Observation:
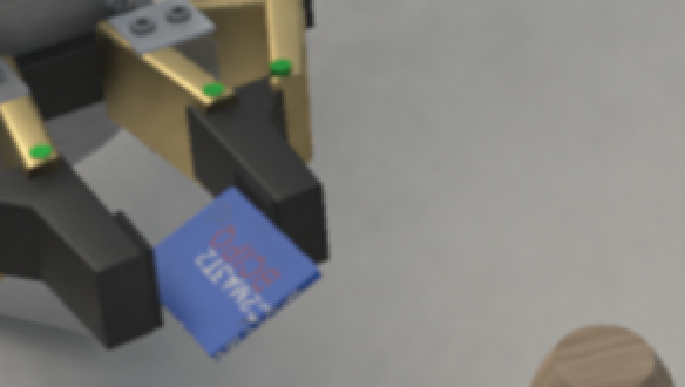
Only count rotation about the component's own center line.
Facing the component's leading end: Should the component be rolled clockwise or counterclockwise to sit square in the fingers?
clockwise
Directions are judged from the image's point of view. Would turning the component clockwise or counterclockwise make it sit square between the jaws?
clockwise
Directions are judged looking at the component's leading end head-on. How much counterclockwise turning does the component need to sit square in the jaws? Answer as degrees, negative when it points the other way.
-19
